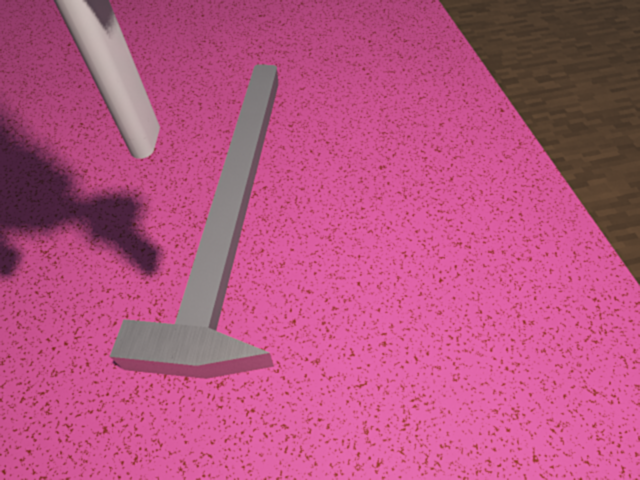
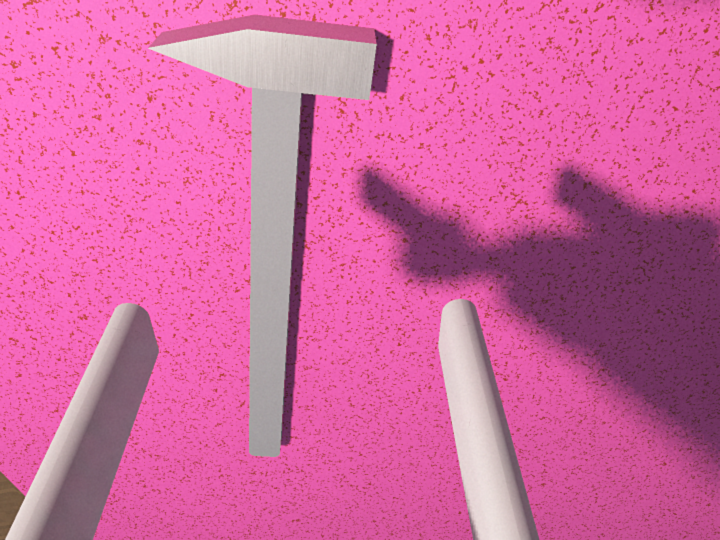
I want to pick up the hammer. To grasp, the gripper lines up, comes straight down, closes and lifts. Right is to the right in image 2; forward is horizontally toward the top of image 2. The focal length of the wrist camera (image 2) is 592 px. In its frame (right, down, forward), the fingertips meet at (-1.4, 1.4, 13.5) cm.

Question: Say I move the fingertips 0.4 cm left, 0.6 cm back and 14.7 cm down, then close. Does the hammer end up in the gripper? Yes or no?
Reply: Yes
